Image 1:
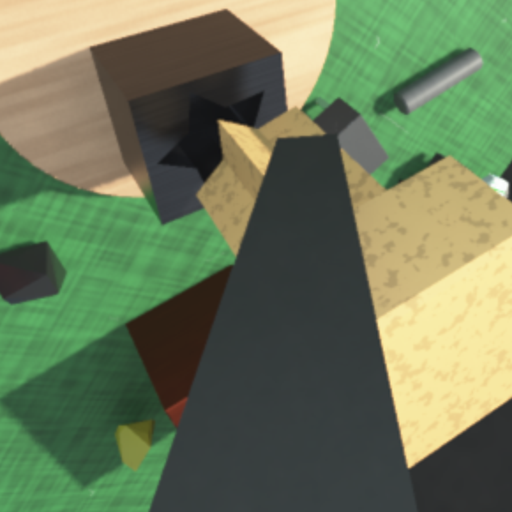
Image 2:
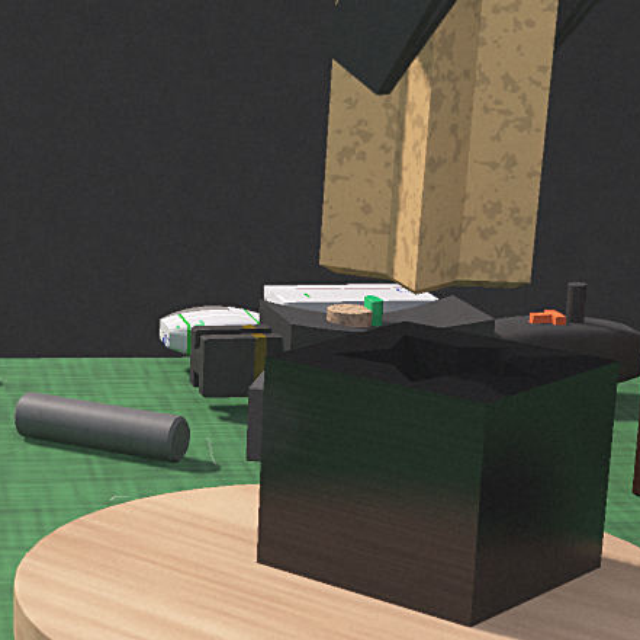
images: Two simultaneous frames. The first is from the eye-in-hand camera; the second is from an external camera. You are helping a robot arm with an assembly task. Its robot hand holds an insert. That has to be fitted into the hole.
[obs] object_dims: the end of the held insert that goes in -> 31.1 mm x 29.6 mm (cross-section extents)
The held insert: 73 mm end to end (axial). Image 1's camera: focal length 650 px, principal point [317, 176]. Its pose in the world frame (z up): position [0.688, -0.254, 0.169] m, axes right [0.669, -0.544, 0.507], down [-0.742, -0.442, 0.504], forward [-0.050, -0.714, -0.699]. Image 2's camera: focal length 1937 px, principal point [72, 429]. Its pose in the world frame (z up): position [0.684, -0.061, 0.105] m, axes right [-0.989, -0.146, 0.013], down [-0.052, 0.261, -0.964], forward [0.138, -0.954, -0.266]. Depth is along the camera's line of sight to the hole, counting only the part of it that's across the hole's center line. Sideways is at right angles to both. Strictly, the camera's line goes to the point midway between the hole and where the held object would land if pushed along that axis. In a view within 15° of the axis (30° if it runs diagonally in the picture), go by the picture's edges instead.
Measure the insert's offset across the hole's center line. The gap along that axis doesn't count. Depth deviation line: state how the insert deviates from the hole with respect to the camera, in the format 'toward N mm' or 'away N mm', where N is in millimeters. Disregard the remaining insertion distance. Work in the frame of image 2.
away 2.0 mm
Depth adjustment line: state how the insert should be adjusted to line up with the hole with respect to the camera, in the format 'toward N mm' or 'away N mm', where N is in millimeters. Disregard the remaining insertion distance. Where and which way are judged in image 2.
toward 2.0 mm
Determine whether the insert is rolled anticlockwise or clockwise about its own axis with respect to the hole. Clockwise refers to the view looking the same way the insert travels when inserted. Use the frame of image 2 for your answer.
Anticlockwise
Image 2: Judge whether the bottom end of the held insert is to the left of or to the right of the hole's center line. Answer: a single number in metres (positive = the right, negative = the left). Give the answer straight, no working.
-0.0032
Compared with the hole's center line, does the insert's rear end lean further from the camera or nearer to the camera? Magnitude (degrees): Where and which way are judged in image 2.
Nearer, 3 degrees
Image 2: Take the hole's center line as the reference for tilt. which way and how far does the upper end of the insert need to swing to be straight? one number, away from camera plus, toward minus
+3°
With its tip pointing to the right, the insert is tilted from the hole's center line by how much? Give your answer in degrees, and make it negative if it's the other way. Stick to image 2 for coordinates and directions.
-1
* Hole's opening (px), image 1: [220, 140]
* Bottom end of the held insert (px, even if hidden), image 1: [255, 160]
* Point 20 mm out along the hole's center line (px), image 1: [255, 181]
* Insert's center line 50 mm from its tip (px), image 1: [364, 289]
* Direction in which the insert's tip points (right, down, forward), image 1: [-0.47, -0.49, 0.73]
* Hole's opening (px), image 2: [442, 358]
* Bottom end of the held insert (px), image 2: [426, 273]
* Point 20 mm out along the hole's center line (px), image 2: [450, 227]
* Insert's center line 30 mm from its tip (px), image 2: [442, 73]
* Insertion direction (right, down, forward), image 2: [-0.01, 0.96, 0.27]
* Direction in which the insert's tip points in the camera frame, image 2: [-0.02, 0.95, 0.31]
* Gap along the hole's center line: 0.0126 m
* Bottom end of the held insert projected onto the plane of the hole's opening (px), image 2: [421, 354]
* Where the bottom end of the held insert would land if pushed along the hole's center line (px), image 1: [233, 135]
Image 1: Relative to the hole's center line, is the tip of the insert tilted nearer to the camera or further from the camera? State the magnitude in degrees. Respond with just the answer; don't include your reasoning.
Further, 3 degrees
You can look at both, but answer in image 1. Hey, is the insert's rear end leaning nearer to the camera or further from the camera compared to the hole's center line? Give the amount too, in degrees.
Nearer, 3 degrees
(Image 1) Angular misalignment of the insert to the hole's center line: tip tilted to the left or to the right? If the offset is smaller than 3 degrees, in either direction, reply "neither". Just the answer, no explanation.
neither
